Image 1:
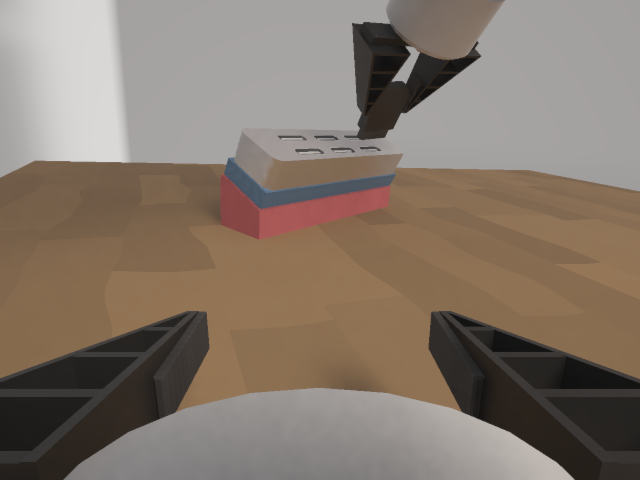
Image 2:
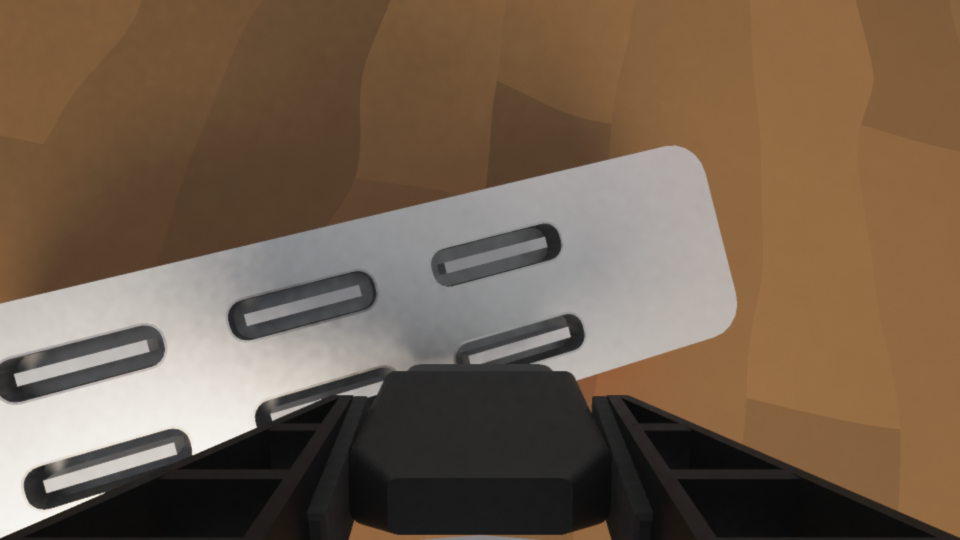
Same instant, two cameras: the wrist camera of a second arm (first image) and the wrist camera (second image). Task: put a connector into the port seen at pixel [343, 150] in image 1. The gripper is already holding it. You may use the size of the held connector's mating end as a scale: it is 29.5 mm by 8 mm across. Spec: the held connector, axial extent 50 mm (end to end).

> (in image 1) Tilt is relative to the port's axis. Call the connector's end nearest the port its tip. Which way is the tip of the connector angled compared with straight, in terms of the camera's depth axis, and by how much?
Away from the camera, 16°

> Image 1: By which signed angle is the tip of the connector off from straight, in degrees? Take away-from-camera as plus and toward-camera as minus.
+16°

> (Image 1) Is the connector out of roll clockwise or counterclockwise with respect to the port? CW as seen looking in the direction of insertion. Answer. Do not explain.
clockwise

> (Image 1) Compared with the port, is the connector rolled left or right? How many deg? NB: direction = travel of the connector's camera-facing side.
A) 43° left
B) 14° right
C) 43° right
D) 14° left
D

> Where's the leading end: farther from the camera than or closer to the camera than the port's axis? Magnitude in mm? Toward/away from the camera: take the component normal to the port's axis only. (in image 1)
23 mm farther
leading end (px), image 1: (371,136)
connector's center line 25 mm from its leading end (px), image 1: (382,111)
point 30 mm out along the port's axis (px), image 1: (358,117)
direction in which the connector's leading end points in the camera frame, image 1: [-0.26, 0.60, 0.75]
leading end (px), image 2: (479,383)
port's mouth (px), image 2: (329,403)
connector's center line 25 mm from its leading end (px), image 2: (479,431)
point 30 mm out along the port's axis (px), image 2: (332,430)
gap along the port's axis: 15 mm
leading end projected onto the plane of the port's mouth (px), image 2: (464,375)
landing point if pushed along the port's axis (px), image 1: (364,150)
